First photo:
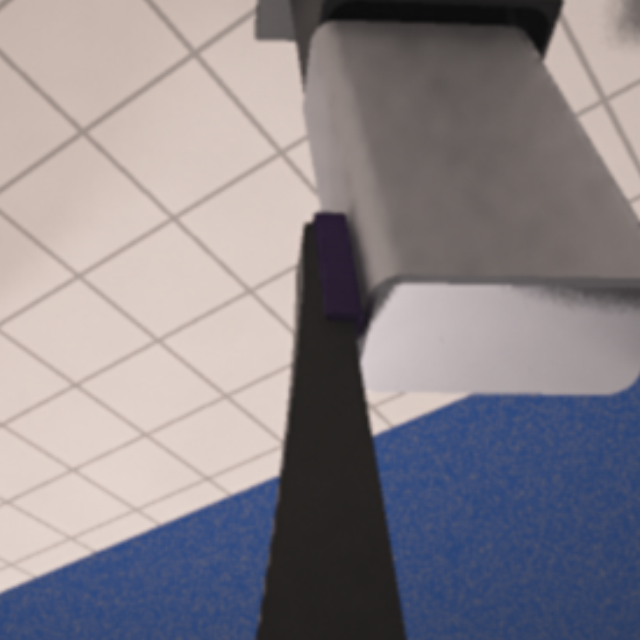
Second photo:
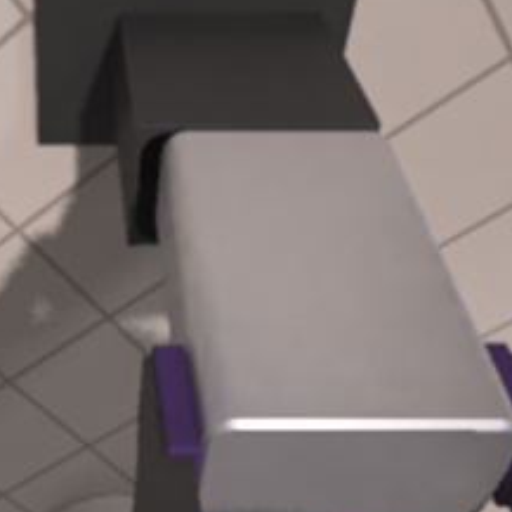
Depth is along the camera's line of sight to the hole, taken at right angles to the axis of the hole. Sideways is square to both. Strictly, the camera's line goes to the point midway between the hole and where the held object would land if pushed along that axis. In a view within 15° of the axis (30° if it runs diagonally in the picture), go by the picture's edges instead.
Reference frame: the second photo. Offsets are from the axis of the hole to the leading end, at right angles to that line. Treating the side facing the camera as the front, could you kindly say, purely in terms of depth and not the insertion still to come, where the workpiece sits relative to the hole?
In front of it
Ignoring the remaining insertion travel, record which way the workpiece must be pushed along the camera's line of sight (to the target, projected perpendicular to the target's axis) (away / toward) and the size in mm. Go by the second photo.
Away, 1 mm
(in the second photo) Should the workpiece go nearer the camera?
No
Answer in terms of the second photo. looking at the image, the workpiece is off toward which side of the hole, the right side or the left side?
the right side
